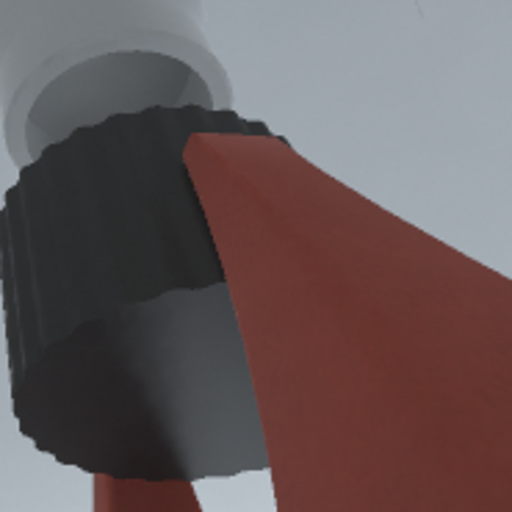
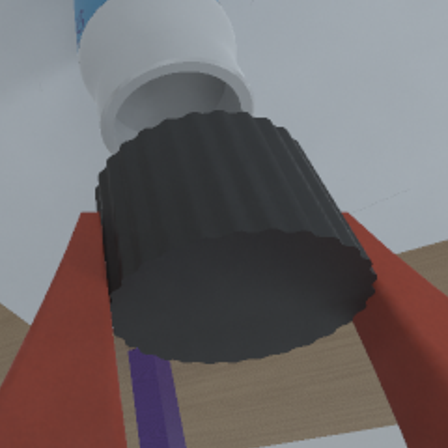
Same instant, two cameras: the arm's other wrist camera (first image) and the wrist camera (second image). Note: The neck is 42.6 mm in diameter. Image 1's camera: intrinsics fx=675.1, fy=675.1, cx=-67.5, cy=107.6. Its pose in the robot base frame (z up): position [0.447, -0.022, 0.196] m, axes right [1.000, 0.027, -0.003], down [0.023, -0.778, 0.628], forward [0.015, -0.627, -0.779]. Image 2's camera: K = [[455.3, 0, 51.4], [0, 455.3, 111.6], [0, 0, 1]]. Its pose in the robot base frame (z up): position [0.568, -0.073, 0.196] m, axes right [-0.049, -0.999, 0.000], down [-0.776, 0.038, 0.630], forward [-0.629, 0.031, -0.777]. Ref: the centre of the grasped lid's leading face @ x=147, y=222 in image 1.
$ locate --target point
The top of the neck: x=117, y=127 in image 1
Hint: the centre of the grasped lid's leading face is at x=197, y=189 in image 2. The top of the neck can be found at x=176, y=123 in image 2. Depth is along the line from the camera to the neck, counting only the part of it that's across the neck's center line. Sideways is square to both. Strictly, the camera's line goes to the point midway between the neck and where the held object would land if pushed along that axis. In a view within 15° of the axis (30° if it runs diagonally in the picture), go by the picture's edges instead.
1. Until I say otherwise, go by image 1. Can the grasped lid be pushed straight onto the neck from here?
Yes. It's lined up and straight, so slide it straight on.
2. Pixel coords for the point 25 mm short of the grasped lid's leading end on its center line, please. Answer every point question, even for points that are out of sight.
x=194, y=366
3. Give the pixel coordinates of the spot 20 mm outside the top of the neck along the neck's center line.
x=143, y=206
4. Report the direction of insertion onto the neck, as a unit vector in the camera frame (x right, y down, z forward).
[0.00, -0.63, 0.78]
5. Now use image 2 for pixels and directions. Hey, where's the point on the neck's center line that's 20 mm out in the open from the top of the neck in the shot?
x=194, y=176
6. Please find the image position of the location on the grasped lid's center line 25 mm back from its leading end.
x=228, y=286
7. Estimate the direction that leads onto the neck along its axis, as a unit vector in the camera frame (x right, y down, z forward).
[0.00, -0.63, 0.78]
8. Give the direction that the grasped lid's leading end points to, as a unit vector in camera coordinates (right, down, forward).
[0.00, -0.63, 0.78]
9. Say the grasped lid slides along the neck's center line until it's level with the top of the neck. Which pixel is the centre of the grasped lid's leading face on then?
x=175, y=124
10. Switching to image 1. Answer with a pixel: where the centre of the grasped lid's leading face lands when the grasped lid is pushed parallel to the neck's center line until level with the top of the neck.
x=116, y=126
